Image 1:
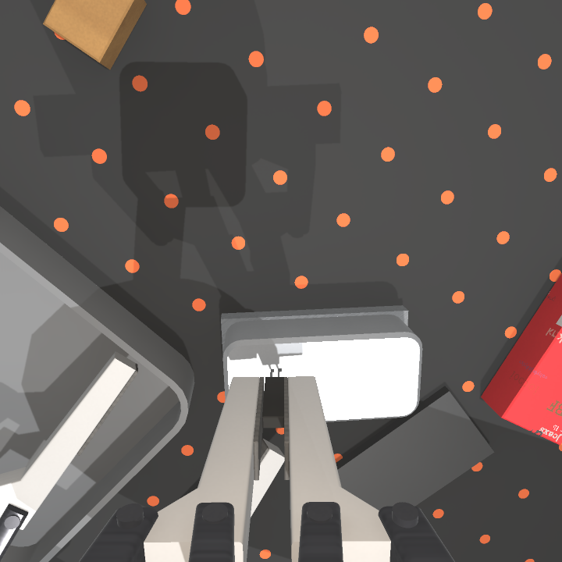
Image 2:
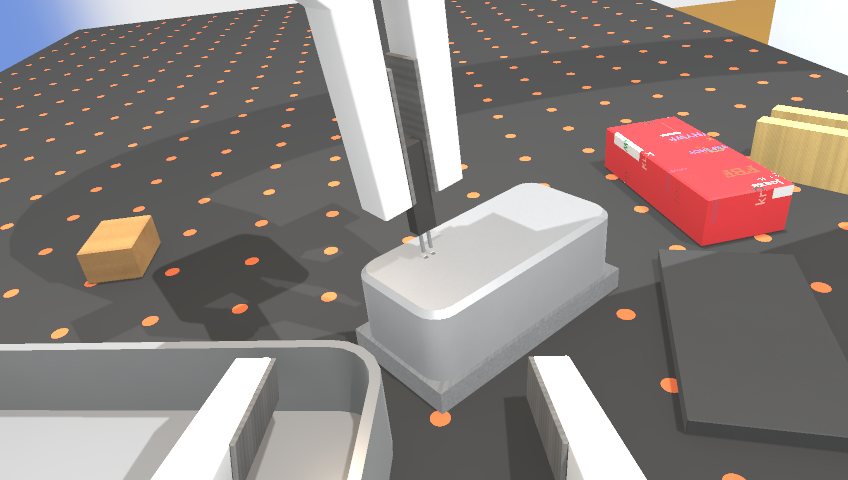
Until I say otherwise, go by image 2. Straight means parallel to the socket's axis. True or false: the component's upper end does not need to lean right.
false
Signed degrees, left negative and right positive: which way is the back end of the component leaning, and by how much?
-4°
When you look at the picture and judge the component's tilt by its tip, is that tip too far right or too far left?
The tip is too far right.
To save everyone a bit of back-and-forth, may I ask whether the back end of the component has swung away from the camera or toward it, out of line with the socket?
Toward
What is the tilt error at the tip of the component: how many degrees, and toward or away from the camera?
3° away from the camera
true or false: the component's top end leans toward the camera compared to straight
true
